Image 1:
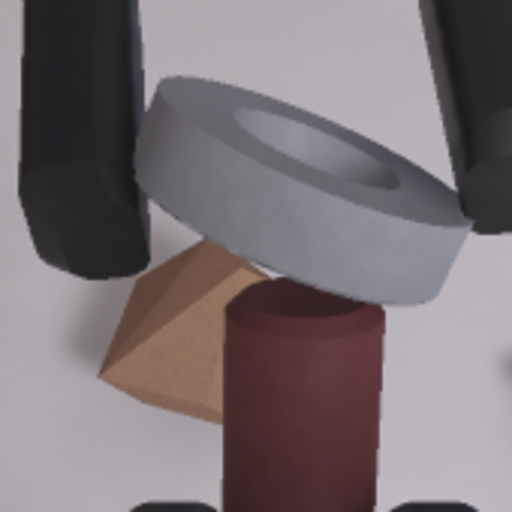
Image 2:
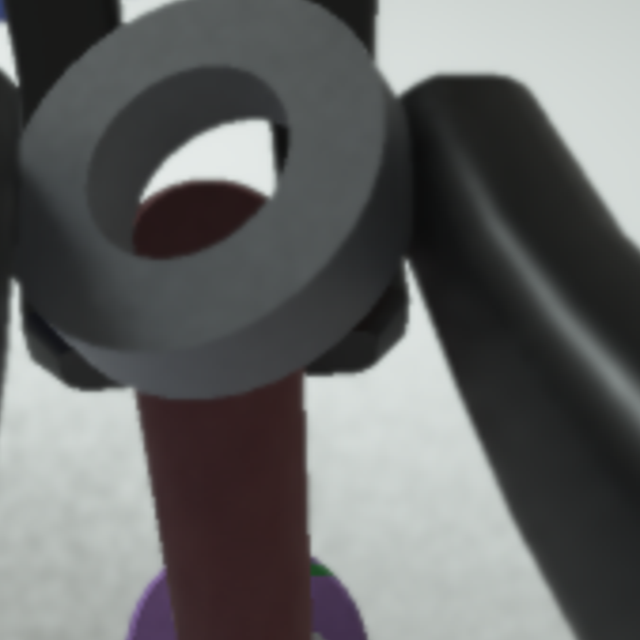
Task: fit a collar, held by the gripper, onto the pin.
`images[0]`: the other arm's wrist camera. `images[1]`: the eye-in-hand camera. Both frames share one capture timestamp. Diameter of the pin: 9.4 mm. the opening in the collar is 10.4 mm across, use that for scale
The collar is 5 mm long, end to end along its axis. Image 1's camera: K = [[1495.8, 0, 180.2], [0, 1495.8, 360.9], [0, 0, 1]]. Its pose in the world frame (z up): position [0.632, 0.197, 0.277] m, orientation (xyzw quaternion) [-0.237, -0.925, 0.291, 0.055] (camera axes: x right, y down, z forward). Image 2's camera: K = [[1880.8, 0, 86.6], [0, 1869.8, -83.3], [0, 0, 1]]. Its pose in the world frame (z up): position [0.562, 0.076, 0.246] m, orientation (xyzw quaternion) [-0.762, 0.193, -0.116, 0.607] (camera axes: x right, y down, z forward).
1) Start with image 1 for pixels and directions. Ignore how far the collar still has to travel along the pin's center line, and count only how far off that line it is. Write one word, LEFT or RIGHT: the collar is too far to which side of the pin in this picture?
LEFT

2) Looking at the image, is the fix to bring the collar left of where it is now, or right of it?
The fix is to bring it right.

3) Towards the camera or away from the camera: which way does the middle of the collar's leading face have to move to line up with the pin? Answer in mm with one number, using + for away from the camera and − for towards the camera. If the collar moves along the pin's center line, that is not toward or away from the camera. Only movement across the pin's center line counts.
-1
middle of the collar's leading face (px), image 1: [282, 226]
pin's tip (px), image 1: [305, 296]
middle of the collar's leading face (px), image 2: [230, 212]
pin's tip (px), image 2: [205, 246]
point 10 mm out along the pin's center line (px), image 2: [193, 130]
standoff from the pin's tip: 4 mm
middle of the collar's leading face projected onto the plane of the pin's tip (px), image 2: [233, 257]
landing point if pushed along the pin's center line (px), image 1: [281, 292]
